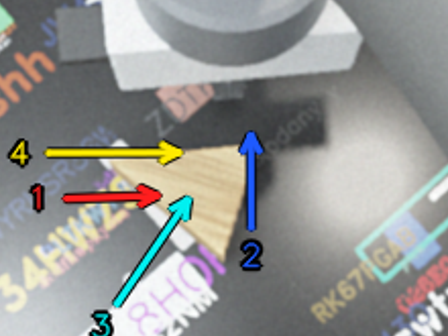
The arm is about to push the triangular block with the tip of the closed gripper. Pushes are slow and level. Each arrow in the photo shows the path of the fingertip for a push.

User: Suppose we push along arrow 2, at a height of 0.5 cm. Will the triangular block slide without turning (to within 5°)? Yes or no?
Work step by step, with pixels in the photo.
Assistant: The push goes from [251, 227] to [251, 134].
In the photo, it goes mostly up.
The center of mass is at [196, 192].
The push's line passes right of the center of mass.
Pushing up, right of the center of mass, turns it counterclockwise.
Answer: No
